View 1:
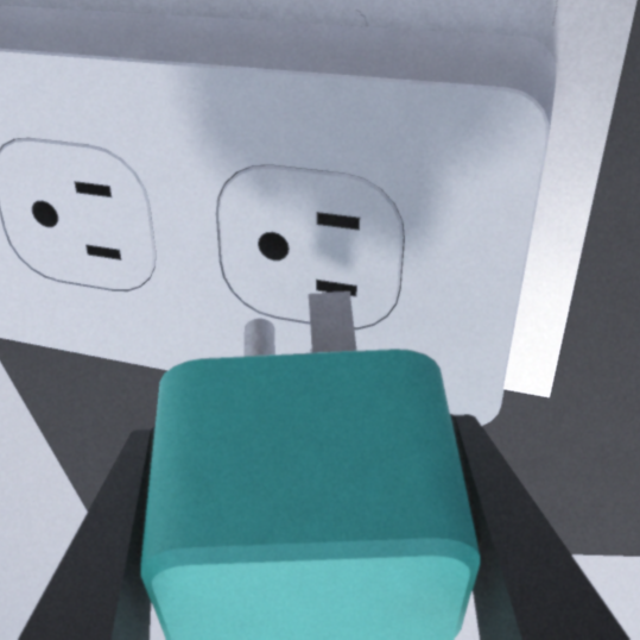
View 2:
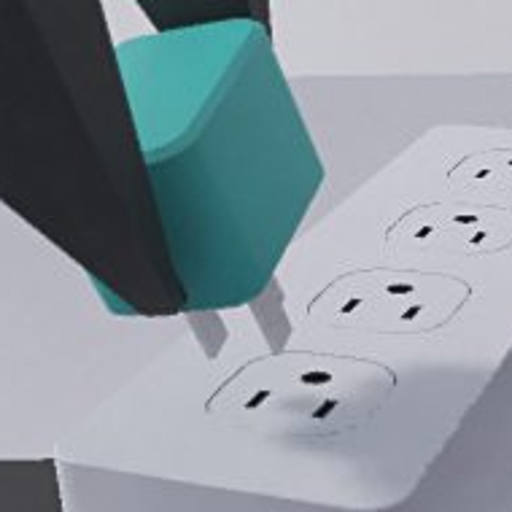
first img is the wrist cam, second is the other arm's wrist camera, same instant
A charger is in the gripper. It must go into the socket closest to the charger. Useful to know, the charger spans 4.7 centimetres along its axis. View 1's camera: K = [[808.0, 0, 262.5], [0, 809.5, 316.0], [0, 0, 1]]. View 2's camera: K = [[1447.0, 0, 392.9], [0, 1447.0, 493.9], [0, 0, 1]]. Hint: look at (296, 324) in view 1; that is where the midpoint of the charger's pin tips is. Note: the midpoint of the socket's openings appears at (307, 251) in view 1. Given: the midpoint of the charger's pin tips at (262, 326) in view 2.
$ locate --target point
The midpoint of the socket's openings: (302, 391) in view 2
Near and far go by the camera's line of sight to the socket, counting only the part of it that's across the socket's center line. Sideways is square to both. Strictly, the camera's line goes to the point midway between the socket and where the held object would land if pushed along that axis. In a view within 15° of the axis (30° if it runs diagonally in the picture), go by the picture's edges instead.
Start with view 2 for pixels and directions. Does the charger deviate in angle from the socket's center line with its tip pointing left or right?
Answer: Right
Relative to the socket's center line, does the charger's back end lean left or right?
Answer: Left
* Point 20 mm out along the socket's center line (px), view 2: (296, 284)
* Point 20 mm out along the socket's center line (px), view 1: (269, 317)
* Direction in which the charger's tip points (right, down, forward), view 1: [-0.01, -0.73, 0.69]
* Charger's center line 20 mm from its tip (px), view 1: (301, 428)
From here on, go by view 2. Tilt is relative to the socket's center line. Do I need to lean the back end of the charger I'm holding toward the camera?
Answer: No.
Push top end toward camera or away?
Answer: away
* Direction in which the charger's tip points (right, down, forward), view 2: [0.32, 0.68, 0.66]
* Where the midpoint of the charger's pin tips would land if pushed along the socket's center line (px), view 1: (317, 283)
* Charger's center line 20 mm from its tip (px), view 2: (214, 232)
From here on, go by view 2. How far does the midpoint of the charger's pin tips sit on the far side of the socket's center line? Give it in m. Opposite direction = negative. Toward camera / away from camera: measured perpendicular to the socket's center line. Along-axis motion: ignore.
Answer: +0.001
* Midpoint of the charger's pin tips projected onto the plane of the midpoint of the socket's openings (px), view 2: (267, 391)
